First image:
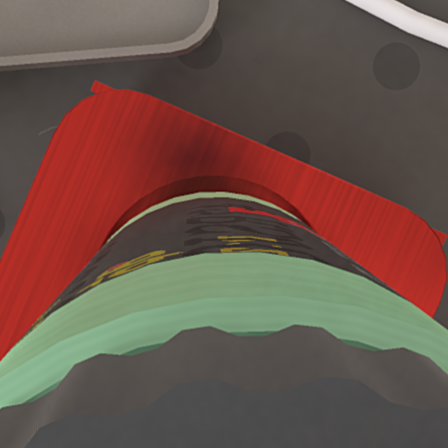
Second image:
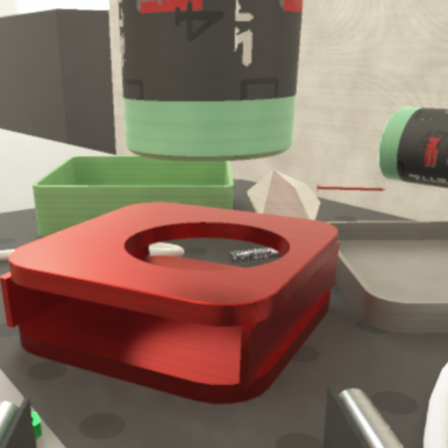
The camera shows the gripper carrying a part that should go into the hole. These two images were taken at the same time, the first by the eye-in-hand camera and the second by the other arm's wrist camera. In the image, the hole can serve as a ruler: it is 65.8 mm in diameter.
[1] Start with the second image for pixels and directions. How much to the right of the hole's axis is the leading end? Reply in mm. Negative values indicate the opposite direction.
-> +0.1

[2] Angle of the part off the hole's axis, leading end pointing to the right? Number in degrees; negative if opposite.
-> 0

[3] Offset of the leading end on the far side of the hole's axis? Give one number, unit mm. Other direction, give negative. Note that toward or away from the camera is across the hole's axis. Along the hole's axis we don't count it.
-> +0.4
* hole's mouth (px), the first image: (212, 299)
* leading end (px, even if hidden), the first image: (214, 329)
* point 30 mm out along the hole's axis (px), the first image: (215, 324)
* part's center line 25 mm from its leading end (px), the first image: (217, 359)
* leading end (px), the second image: (208, 149)
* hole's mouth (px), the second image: (206, 243)
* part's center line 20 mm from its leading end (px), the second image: (208, 89)
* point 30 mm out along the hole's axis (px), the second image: (207, 164)
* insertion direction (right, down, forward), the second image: [0.01, 0.89, 0.46]
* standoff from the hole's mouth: 35.6 mm
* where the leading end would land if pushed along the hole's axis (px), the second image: (206, 242)
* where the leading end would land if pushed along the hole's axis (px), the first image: (211, 299)
